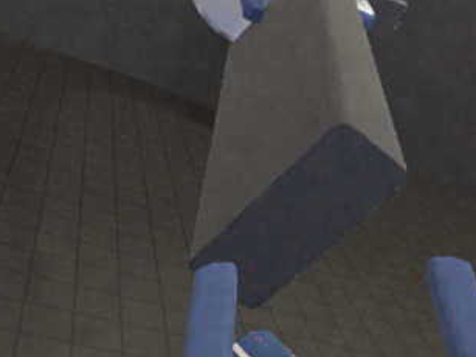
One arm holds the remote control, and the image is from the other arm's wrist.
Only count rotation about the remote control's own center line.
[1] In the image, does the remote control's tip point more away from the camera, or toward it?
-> toward
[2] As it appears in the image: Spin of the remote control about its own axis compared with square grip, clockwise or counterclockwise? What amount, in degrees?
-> 18° clockwise
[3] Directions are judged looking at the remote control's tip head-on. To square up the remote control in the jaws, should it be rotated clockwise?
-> no
